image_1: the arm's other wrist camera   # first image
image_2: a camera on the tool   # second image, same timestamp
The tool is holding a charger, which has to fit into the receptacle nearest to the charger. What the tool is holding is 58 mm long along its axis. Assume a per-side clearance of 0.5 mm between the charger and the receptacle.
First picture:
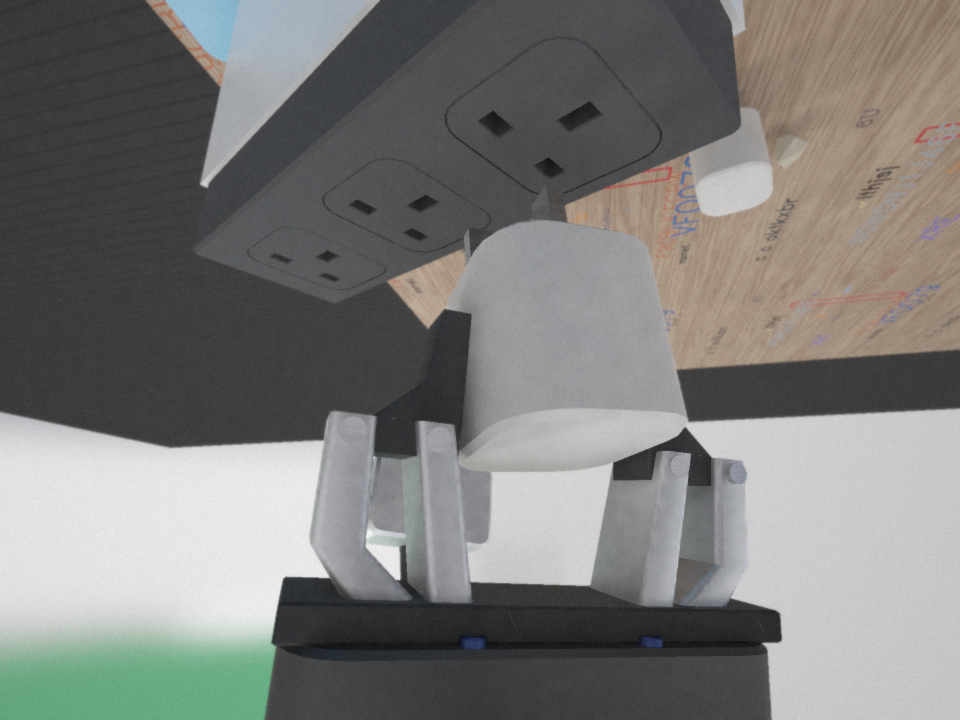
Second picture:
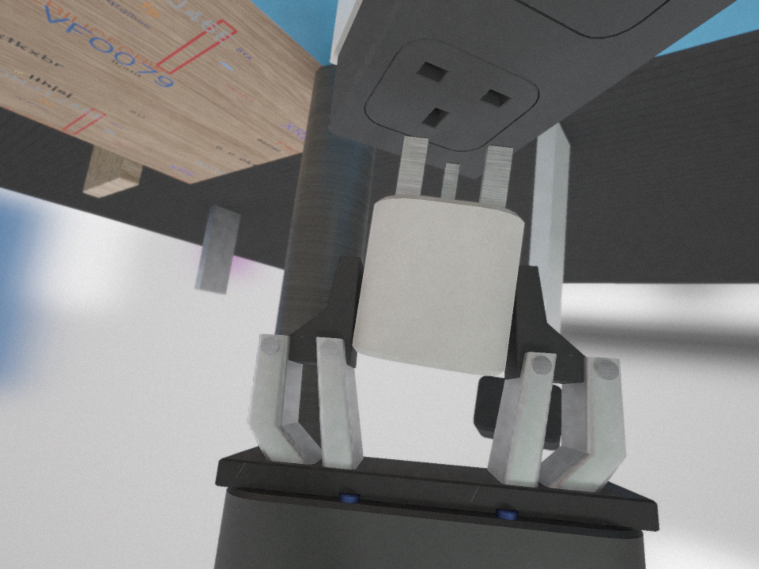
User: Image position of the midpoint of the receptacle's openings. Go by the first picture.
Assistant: (553, 132)
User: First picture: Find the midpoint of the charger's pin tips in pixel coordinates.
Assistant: (532, 215)
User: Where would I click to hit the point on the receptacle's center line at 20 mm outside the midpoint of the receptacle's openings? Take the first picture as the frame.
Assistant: (551, 202)
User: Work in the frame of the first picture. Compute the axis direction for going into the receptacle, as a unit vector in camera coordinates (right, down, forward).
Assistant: [0.06, -0.96, 0.27]
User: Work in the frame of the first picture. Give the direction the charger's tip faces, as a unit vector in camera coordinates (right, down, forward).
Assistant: [-0.07, -0.92, 0.39]
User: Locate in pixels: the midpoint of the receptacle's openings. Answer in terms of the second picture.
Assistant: (447, 105)
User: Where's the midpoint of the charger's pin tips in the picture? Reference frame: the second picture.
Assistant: (454, 157)
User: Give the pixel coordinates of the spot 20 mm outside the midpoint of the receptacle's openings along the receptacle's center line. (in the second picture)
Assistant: (444, 162)
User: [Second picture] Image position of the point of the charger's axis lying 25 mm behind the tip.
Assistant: (442, 241)
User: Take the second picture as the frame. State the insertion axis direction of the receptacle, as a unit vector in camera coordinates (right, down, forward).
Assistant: [0.09, -0.97, 0.24]
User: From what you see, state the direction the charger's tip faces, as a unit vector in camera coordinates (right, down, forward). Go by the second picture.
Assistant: [0.15, -0.99, 0.07]
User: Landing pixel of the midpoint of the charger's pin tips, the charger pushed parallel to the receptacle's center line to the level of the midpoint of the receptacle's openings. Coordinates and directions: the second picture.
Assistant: (457, 94)
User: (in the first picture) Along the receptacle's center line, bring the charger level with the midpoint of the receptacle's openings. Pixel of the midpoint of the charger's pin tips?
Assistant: (535, 142)
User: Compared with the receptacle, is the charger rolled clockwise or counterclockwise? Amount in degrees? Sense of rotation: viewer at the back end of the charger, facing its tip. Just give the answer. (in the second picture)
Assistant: 27.3° counterclockwise
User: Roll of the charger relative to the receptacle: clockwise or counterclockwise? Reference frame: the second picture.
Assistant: counterclockwise
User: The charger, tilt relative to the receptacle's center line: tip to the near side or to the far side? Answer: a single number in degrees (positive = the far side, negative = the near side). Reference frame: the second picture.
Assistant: -8.8
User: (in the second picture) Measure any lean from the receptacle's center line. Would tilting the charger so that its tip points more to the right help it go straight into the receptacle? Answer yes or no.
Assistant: no
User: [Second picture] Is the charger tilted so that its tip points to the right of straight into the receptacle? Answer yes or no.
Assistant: yes
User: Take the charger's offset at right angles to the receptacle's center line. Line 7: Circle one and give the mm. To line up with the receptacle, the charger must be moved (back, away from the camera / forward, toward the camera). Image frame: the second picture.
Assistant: Back, away from the camera, 5 mm
